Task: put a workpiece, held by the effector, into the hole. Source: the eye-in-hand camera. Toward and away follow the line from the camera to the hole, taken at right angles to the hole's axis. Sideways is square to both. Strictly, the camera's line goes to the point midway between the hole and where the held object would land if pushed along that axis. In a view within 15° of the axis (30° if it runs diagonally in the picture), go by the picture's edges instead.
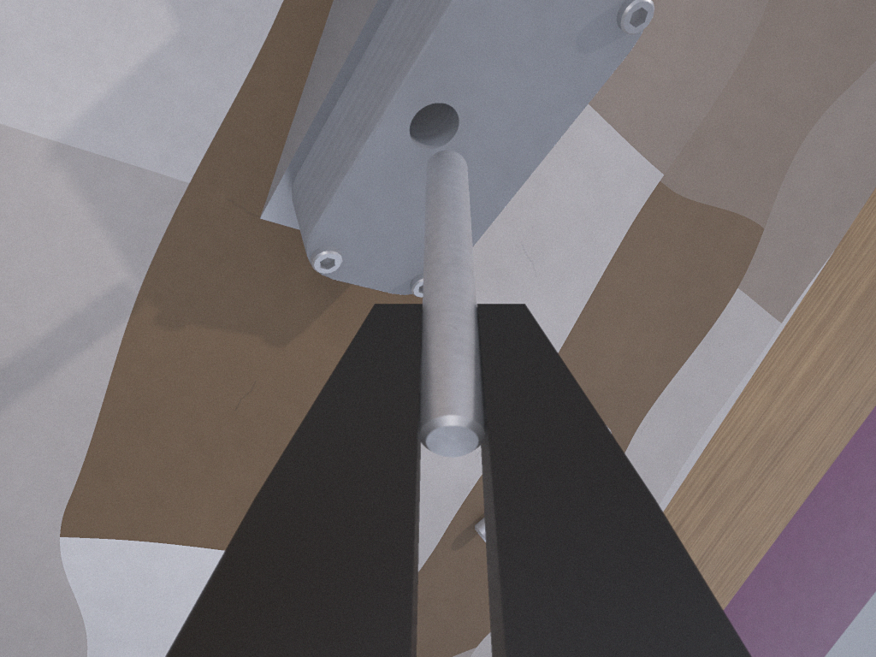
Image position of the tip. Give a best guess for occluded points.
(446, 166)

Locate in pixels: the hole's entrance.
(434, 126)

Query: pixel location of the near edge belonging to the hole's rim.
(424, 107)

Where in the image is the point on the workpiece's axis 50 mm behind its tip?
(450, 375)

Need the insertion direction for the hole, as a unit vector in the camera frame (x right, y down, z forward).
[-0.30, -0.74, 0.60]

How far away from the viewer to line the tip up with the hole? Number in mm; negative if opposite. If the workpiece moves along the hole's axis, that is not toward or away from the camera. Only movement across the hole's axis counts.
-4.4

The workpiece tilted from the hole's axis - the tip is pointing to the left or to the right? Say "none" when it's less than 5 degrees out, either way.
right

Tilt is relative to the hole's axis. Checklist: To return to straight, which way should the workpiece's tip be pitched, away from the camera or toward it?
The tip should be pitched 15° toward the camera.
